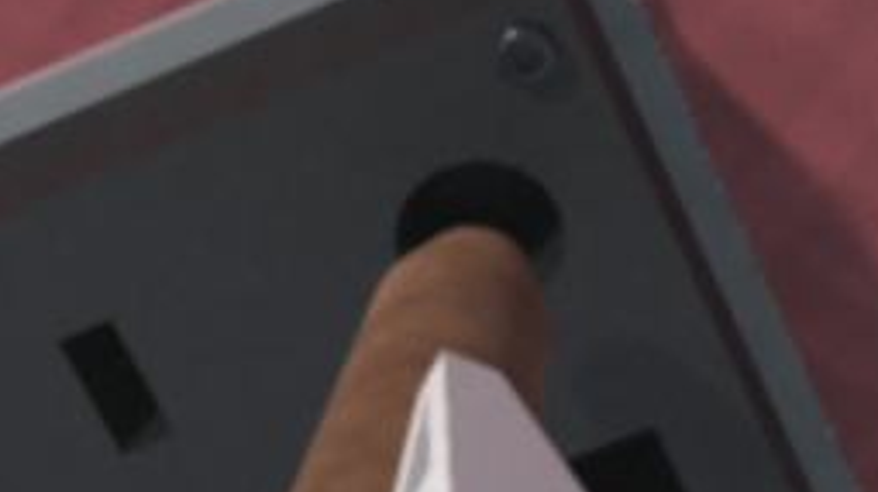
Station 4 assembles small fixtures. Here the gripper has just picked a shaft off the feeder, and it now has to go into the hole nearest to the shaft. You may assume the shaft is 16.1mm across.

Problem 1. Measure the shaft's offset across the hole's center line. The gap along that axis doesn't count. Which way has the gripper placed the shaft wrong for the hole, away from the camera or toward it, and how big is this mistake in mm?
Toward the camera, 1.8 mm.

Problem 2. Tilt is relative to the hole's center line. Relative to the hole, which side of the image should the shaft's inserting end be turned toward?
Left

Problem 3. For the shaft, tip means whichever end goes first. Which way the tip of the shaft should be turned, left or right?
It should be turned to the left.

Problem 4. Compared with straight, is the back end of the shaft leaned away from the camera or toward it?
Toward the camera

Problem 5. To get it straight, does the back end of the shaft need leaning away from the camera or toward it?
Away from the camera
